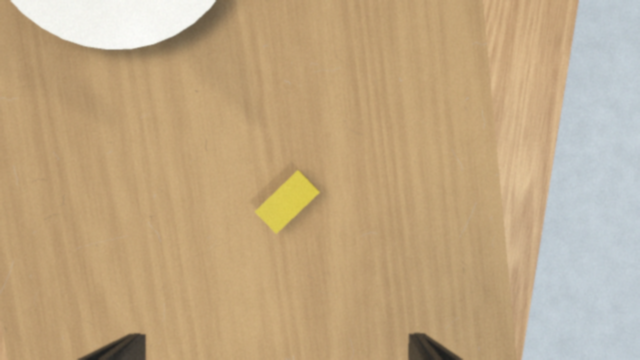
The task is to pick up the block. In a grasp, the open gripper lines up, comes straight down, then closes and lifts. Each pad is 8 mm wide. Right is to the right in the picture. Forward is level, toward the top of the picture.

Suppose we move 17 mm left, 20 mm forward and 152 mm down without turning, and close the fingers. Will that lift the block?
Yes.

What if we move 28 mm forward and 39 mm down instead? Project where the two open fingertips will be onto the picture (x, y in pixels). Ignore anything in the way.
(194, 229) and (380, 230)
